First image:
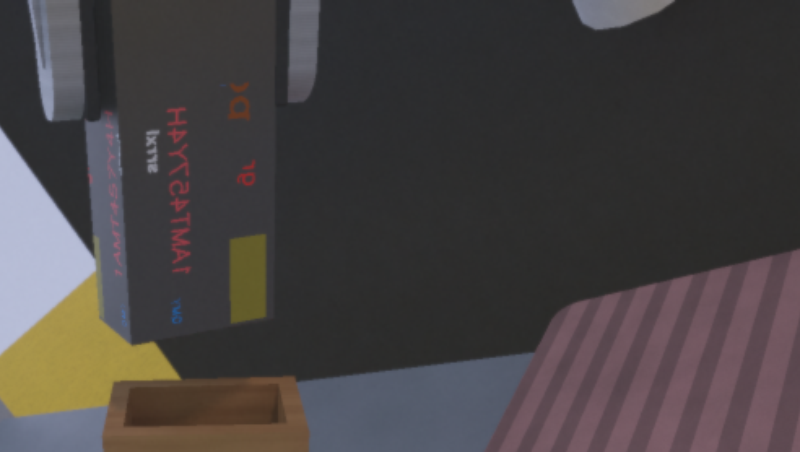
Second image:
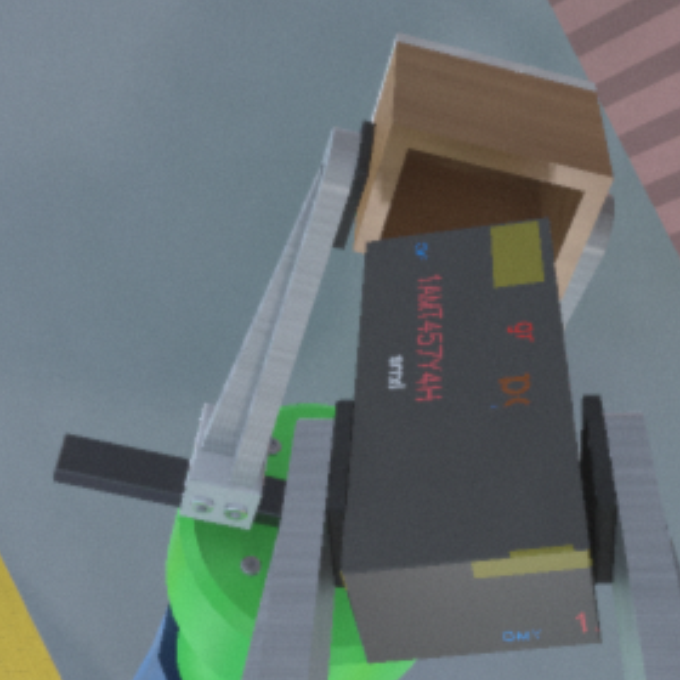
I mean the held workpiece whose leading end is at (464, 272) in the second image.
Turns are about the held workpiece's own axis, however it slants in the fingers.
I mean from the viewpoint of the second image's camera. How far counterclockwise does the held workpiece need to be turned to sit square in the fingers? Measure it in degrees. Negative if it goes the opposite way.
-7

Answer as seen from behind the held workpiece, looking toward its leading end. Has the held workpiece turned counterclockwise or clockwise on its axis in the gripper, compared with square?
counterclockwise

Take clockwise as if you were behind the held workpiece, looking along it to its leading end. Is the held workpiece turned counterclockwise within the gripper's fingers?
yes
